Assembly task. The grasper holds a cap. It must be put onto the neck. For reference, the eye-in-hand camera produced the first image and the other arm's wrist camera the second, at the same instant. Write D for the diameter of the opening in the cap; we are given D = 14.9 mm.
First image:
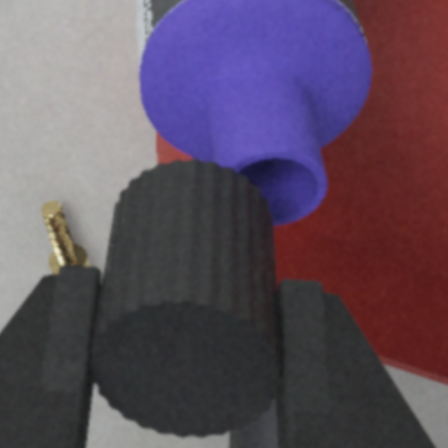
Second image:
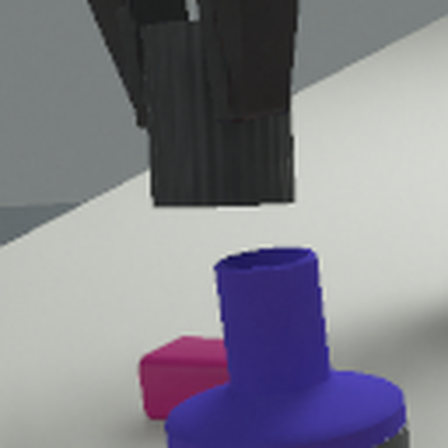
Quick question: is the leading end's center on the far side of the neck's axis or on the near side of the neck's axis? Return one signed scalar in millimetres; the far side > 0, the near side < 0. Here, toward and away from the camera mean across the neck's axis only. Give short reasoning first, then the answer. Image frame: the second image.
The second image: leading end at [224, 205], neck at [265, 258]
The first image: leading end at [192, 224], neck at [272, 190]
Let g be the gap along the axis, d the offset away from the second image's camera, and s the offset to the right in the second image
s ≈ -4.8 mm
In the second image it looks 8.1 mm out along the axis: 0.98 g + 0.2 d = 8.1
In the first image it looks -10.7 mm across the axis (right is positive): -0.78 d + 0.63 s = -10.7
Solving: g = 6.3 mm, d = 9.8 mm
=> 9.8
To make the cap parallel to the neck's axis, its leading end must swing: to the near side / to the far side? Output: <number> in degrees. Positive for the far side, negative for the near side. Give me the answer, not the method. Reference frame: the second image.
9
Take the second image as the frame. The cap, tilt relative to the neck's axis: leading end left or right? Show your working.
Leading end at [224, 205]
10 mm back along its center line: [220, 134]
If it were straight, that would be at [214, 135]
The difference has a component of 5.9 px right
At about 7.11 px/mm, that's 5.9 / 7.11 = 0.8 mm
Its rear end leans asin(0.8 / 10) = 5° that way, so its leading end points left
=> Left
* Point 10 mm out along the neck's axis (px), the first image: [282, 247]
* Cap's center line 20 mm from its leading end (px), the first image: [186, 338]
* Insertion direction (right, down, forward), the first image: [0.03, -0.62, 0.78]
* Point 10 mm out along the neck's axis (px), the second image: [256, 186]
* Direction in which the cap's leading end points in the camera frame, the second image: [0.03, 0.98, 0.18]
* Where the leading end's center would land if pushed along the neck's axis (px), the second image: [229, 248]
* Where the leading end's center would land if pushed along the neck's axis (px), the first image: [189, 189]
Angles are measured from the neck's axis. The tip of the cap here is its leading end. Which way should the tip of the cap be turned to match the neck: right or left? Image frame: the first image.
Left
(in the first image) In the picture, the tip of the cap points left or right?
right
